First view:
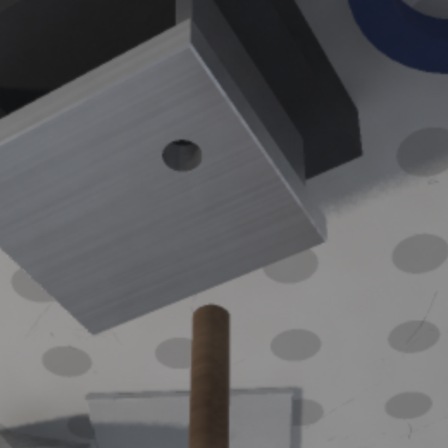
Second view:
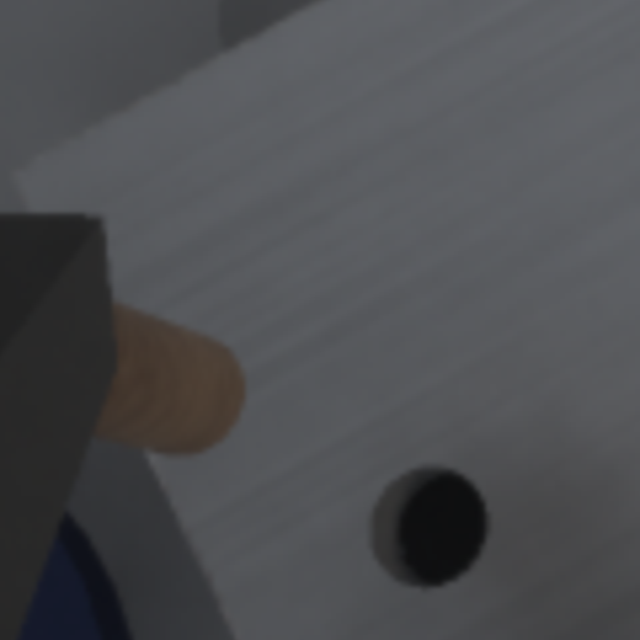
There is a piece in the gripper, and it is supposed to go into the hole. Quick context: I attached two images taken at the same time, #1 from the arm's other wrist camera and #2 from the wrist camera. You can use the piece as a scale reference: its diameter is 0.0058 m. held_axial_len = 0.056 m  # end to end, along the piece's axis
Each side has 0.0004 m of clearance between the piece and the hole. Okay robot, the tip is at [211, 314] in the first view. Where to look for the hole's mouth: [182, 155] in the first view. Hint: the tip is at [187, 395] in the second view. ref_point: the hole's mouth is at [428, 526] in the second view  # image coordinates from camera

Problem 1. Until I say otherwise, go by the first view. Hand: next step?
Shift the piece 4.7 mm left and 5.1 mm to the near side. Then guide it straight in.
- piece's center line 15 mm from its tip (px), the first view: [209, 395]
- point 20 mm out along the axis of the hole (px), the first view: [180, 246]
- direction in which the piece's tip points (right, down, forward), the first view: [0.02, -0.86, 0.51]
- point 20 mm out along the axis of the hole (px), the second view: [329, 513]
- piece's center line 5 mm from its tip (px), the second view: [155, 385]
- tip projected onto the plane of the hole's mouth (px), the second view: [351, 432]
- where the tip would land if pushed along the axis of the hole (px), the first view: [211, 180]
